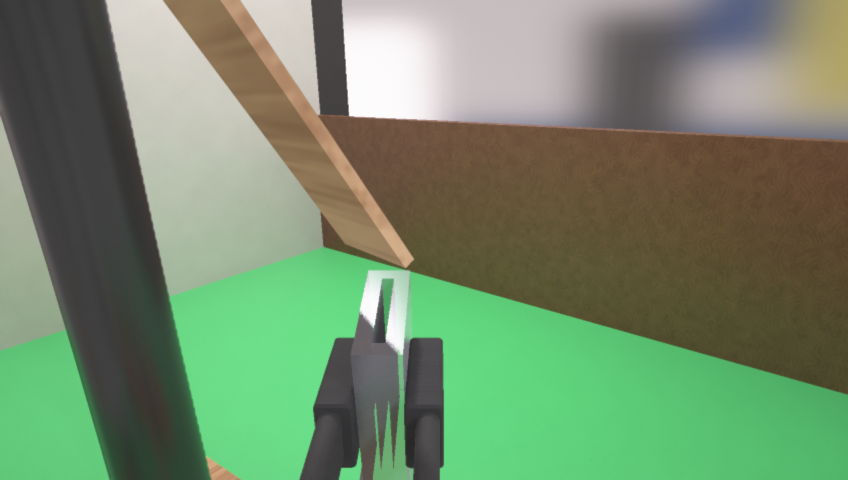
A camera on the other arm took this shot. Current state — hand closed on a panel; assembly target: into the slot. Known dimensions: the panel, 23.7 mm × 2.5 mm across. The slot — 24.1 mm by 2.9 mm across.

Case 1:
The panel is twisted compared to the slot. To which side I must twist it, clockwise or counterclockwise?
Clockwise
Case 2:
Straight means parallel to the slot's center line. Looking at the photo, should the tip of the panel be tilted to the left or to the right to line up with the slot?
To the left.
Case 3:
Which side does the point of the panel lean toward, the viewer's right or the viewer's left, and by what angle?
The viewer's right, 27°
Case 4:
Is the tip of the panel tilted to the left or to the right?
The tip is tilted to the right.
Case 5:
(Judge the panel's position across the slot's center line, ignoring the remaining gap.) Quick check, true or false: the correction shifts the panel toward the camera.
True
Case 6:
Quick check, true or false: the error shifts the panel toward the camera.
False
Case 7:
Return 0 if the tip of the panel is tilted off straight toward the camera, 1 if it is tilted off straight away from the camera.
1
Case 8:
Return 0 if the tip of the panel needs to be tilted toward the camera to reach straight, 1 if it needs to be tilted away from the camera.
0
